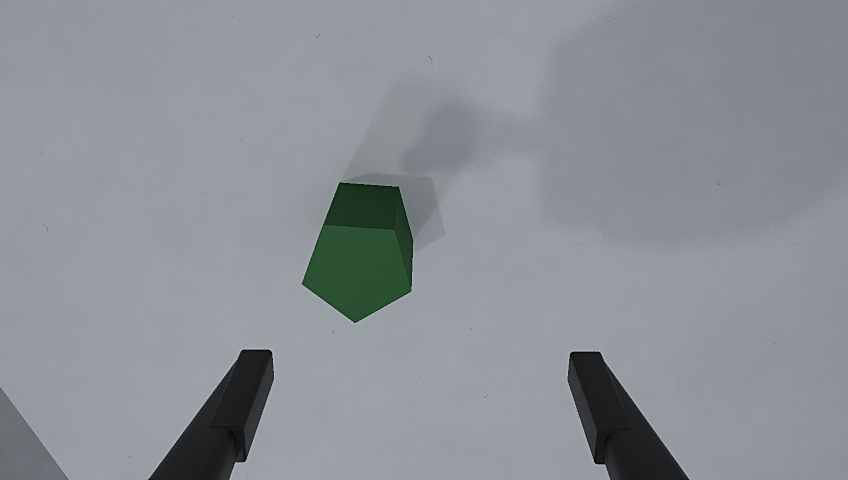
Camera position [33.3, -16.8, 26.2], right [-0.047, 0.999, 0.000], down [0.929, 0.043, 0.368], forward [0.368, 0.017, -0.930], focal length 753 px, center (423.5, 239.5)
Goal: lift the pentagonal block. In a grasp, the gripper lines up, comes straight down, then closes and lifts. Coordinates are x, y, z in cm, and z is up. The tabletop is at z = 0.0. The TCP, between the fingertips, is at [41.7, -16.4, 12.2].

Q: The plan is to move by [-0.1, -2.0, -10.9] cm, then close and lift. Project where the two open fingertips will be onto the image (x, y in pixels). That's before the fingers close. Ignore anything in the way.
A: [274, 197] and [455, 198]

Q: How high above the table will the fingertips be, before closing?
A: 1.3 cm

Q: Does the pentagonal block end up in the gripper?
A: Yes

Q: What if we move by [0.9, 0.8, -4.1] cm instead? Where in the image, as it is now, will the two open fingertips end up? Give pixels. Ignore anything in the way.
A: [331, 315] and [565, 316]

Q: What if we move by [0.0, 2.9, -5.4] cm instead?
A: [411, 268] and [635, 270]
